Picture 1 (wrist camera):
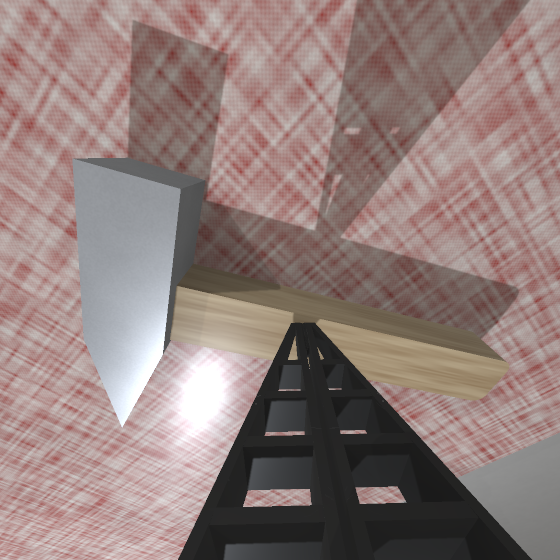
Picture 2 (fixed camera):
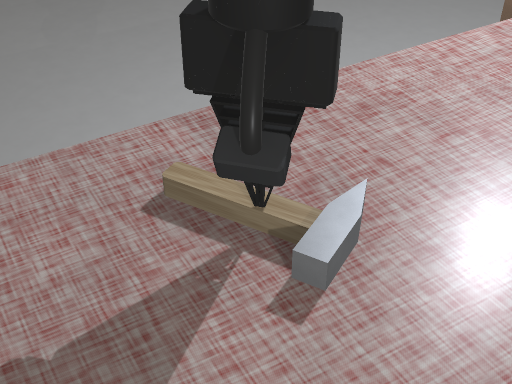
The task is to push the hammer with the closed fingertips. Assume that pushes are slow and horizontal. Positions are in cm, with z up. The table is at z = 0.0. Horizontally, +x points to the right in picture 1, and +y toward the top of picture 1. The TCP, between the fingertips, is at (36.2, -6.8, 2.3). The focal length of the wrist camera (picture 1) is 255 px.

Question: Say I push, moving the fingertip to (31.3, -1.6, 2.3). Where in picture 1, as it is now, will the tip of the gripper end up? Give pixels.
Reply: (144, 185)

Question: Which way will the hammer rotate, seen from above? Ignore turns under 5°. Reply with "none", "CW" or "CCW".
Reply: CCW

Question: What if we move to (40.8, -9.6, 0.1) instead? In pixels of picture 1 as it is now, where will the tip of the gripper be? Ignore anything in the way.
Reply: (382, 344)

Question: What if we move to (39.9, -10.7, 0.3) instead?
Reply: (364, 363)

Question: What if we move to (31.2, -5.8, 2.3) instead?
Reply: (167, 307)

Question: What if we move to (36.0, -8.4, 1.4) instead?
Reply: (294, 344)

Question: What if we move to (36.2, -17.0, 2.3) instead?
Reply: (295, 474)

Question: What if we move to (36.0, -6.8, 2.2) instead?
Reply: (296, 325)
